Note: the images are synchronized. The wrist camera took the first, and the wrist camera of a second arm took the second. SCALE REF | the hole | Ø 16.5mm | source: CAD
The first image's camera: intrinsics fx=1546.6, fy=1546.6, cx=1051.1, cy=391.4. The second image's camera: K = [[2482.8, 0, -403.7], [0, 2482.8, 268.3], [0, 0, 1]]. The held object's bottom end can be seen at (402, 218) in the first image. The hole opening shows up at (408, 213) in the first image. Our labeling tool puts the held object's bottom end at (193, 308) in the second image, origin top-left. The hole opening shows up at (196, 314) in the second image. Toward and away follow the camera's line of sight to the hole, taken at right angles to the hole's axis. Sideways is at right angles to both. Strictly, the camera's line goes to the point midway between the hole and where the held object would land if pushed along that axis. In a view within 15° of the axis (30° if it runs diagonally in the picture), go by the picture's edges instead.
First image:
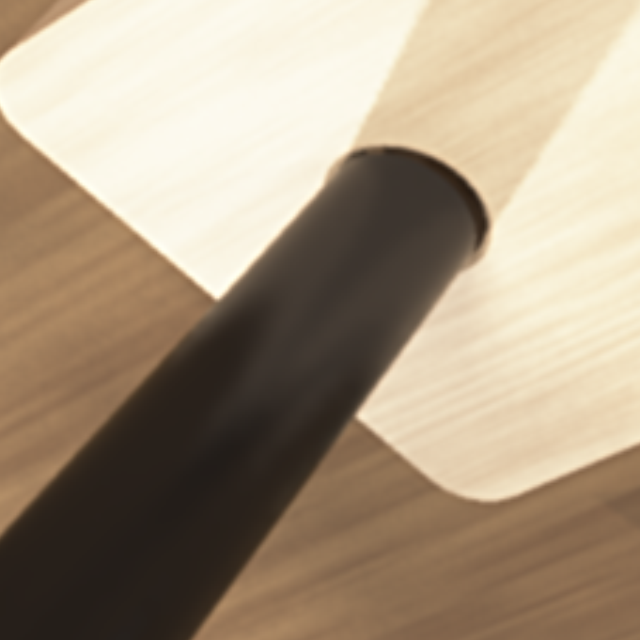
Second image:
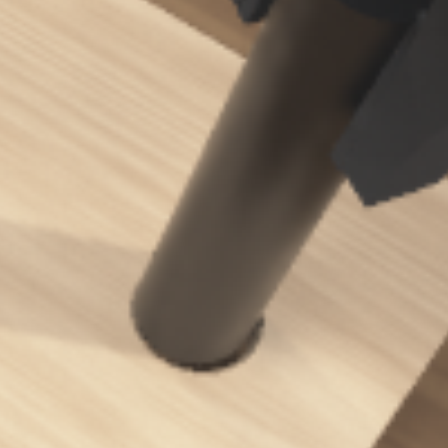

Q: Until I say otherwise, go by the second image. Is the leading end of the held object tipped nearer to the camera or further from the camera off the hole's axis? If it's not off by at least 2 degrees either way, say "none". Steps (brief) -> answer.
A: Leading end at (193, 308)
50 mm back along its center line: (276, 156)
If it were straight, that would be at (286, 110)
The difference has a component of 44.2 px nearer to the camera
At about 7.13 px/mm, that's 44.2 / 7.13 = 6.2 mm
Its tail end leans asin(6.2 / 50) = 7° that way, so its leading end points further from the camera
So: Further
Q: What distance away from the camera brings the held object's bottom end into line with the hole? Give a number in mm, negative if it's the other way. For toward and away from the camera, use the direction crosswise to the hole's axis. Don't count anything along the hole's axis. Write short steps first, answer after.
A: The second image: leading end at (193, 308), hole at (196, 314)
The first image: leading end at (402, 218), hole at (408, 213)
Let g be the gap along the axis, d the offset away from the second image's camera, and s the offset to the right in the second image
s ≈ -0.8 mm
In the second image it looks 0.6 mm out along the axis: 0.51 g + 0.86 d = 0.6
In the first image it looks -0.3 mm across the axis (right is positive): 0.96 d - 0.28 s = -0.3
Solving: g = 2.1 mm, d = -0.5 mm
So: 0.5
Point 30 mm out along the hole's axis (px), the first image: (307, 403)
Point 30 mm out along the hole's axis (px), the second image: (249, 204)
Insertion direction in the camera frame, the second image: [-0.01, 0.48, 0.88]
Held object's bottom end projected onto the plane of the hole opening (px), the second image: (190, 315)
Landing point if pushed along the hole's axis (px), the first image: (408, 207)
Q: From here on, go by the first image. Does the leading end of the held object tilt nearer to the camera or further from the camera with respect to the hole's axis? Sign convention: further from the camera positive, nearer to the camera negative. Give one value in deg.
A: 1
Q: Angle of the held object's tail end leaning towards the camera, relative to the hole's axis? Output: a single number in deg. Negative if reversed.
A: 1
